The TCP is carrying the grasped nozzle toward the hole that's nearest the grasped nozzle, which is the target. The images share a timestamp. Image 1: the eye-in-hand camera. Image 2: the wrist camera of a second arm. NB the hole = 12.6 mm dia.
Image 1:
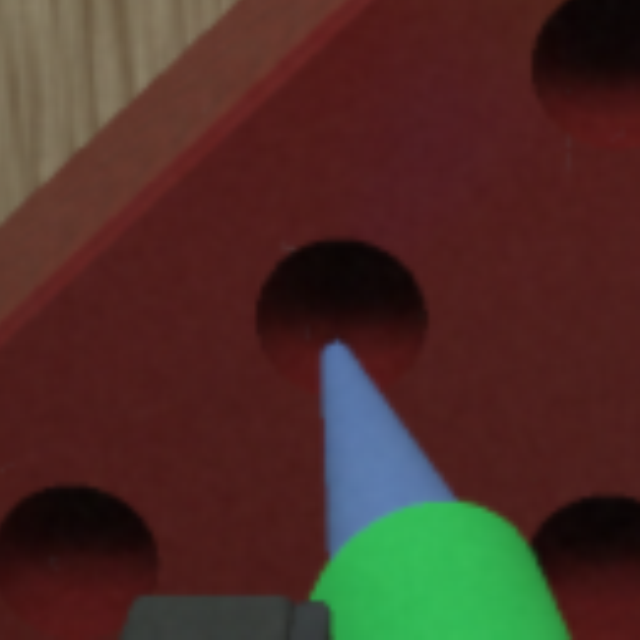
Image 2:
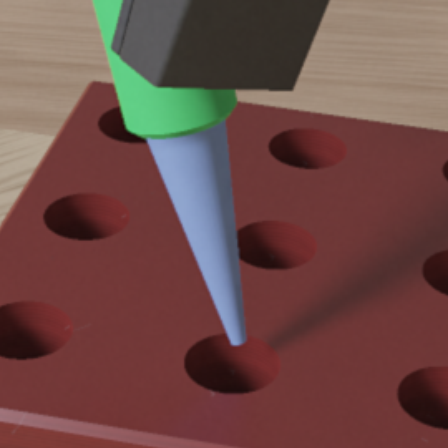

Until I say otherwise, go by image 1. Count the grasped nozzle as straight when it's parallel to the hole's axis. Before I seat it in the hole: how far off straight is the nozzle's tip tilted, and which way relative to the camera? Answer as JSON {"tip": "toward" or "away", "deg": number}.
{"tip": "away", "deg": 10}

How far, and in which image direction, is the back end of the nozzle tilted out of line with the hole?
15° to the right

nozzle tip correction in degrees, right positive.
15

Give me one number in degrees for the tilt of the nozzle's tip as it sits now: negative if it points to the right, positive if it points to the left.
+15°

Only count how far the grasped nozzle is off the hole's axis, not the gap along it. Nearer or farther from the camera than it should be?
farther
